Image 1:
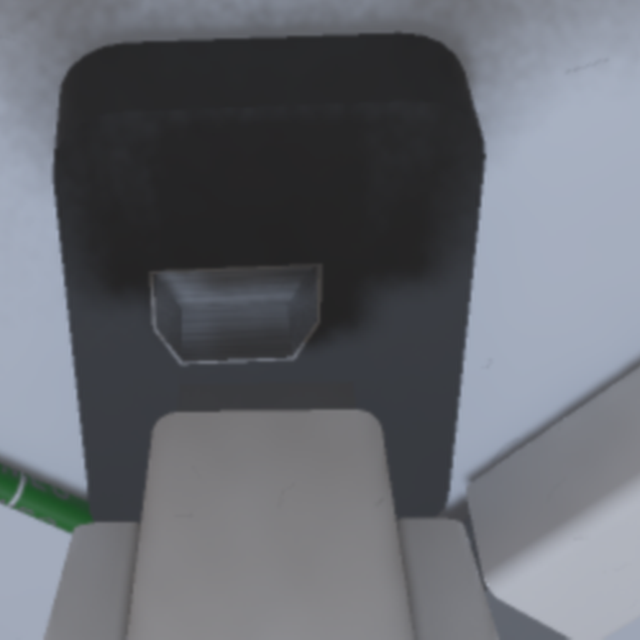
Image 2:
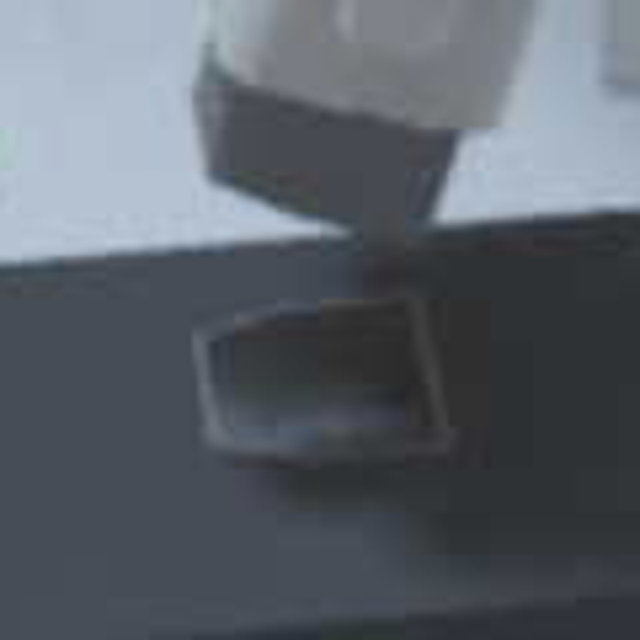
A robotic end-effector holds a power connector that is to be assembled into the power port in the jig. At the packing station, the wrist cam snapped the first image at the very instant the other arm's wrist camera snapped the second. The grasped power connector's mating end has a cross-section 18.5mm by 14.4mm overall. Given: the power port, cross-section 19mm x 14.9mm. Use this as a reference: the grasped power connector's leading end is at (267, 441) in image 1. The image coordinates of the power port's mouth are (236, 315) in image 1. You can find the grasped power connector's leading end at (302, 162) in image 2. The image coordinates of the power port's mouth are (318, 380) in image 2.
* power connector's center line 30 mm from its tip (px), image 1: (269, 626)
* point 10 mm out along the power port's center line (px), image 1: (240, 381)
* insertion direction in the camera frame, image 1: [-0.05, -0.57, 0.82]
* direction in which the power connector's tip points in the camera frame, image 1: [0.00, -0.27, 0.96]
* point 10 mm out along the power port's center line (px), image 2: (312, 251)
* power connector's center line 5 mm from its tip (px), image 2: (324, 94)
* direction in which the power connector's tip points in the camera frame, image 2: [-0.28, 0.91, 0.30]
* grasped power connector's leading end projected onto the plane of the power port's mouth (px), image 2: (314, 400)
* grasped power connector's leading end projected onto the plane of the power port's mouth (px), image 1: (258, 318)

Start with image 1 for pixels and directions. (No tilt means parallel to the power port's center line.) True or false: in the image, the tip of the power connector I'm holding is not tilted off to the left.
True

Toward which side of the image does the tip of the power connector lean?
Right

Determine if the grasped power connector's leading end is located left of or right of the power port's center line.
right

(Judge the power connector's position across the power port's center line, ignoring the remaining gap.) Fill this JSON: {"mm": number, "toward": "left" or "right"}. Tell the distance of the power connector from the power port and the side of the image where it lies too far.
{"mm": 3, "toward": "right"}

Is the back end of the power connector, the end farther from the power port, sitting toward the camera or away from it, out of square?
Toward the camera
